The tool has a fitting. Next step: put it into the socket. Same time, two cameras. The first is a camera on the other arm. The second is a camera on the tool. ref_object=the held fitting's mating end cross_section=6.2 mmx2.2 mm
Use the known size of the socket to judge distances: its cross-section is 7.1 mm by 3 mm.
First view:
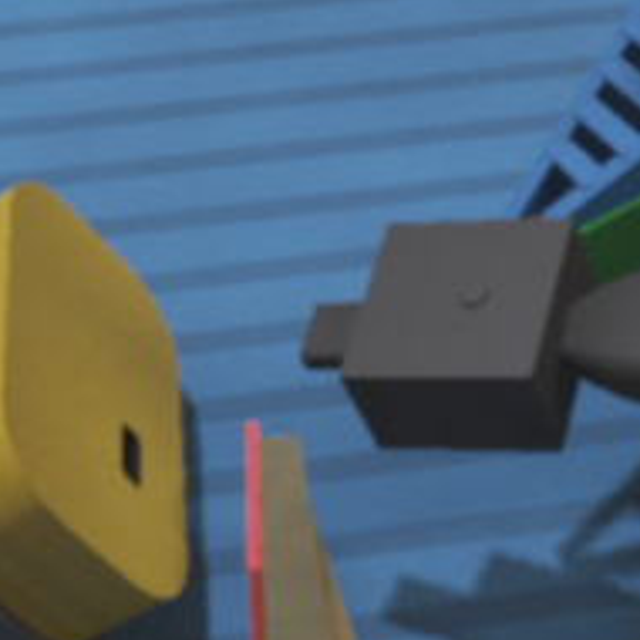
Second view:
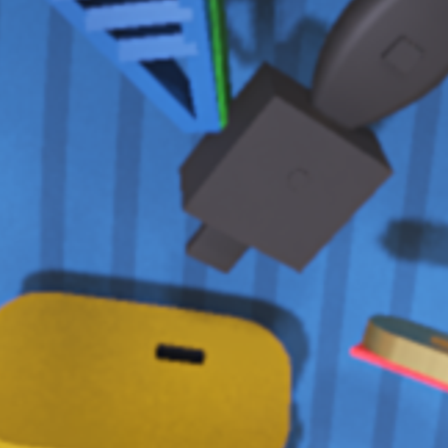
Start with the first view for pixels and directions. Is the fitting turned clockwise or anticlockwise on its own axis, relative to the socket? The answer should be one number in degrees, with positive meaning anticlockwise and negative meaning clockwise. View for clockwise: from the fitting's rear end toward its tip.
+3.5
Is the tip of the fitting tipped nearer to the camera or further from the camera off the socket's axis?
Further
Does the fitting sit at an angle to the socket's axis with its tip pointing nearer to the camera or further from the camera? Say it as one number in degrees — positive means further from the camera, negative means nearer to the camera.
+10.0
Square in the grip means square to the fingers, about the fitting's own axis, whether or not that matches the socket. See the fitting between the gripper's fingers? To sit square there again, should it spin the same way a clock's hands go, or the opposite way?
It should spin the same way as a clock's hands, by 14.7°.
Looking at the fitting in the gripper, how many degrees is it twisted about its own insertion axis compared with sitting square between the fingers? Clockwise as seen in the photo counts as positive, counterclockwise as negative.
-14.7°
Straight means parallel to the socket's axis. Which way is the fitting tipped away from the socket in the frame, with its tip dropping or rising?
rising
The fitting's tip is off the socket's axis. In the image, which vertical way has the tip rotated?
Up
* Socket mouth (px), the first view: [131, 455]
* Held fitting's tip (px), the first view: [311, 336]
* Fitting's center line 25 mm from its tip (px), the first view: [591, 335]
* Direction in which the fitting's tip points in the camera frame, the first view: [-0.89, -0.05, 0.46]
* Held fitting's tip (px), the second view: [205, 260]
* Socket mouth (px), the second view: [180, 354]
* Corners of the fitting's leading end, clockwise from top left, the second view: [183, 244], [226, 266], [228, 276], [184, 254]
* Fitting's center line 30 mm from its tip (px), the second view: [371, 68]
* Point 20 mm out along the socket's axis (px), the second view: [205, 256]
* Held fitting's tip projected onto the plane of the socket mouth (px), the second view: [179, 364]
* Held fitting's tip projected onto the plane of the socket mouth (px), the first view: [120, 444]
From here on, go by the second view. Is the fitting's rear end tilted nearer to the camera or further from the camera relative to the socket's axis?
Further
